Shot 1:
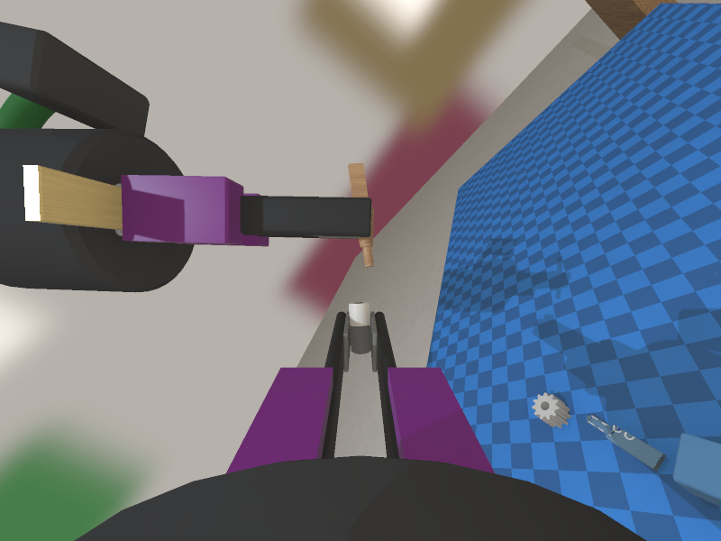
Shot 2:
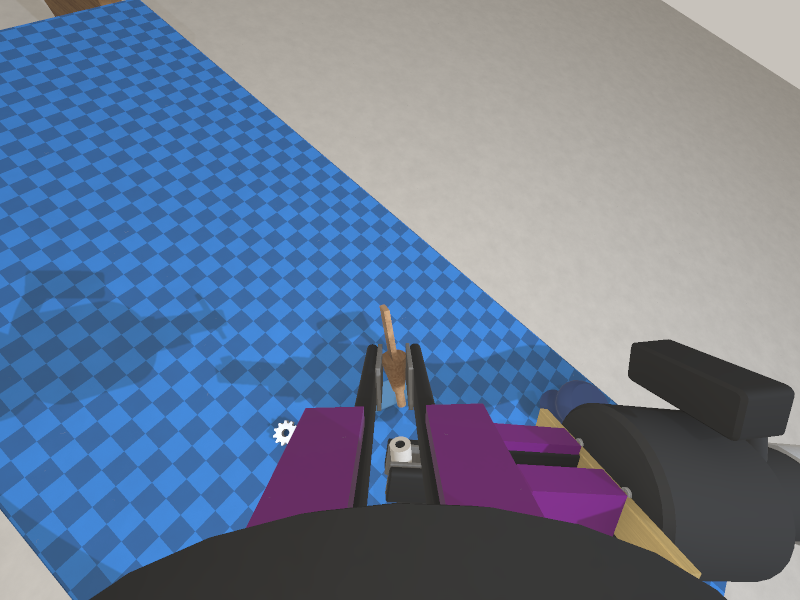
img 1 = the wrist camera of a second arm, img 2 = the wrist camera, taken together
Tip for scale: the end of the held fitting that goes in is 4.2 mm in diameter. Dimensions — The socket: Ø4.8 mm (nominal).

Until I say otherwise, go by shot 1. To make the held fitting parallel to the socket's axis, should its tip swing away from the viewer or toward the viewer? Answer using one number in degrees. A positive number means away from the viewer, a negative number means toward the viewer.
4

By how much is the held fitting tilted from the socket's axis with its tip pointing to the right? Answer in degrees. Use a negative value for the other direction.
5

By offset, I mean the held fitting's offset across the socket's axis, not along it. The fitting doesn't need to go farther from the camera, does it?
Yes, it does.

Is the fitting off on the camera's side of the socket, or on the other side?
the camera's side
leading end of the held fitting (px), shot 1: (369, 266)
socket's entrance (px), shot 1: (358, 302)
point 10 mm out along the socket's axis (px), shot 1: (357, 282)
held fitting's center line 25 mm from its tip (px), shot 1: (362, 216)
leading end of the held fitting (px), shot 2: (401, 404)
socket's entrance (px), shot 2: (400, 444)
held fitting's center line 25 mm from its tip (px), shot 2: (393, 361)
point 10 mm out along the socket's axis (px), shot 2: (398, 426)
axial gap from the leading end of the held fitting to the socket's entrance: 17.4 mm
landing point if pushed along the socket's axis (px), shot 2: (404, 434)
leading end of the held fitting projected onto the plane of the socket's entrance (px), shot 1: (371, 302)

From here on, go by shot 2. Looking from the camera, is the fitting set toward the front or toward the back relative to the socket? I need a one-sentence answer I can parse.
It is set toward the back.

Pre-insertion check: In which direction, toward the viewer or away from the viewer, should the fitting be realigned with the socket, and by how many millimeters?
Toward the viewer, 6.2 mm
